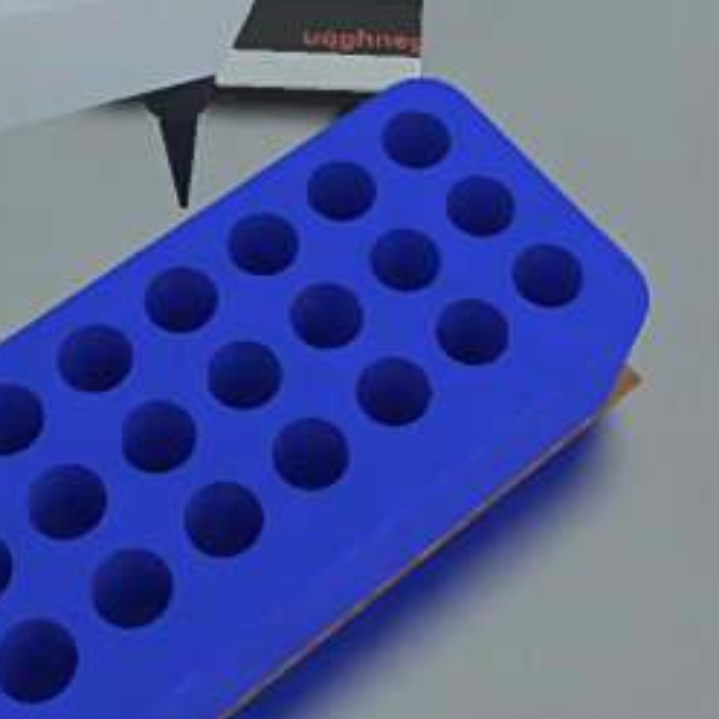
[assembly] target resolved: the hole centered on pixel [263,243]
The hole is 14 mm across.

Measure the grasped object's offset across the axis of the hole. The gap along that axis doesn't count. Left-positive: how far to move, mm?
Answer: -14.3 mm
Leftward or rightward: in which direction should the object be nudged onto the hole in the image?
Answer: Rightward
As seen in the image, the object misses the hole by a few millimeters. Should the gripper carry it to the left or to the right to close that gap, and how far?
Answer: To the right, 14.3 mm
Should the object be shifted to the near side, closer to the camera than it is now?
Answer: No
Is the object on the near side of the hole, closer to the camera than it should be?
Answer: Yes
